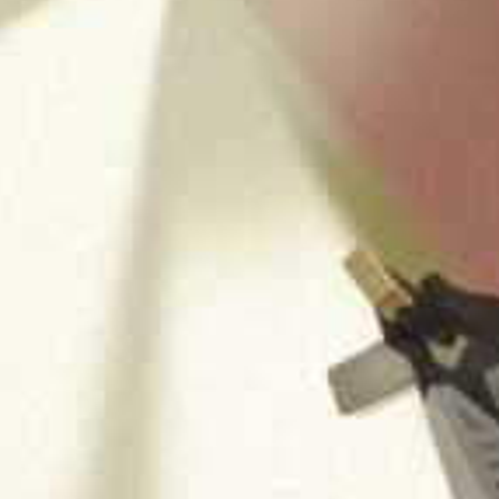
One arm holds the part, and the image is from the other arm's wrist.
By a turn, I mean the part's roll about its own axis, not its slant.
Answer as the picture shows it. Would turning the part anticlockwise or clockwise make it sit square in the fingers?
clockwise
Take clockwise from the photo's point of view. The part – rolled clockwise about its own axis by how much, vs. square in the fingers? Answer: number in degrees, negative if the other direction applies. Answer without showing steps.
-16
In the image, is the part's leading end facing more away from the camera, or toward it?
toward
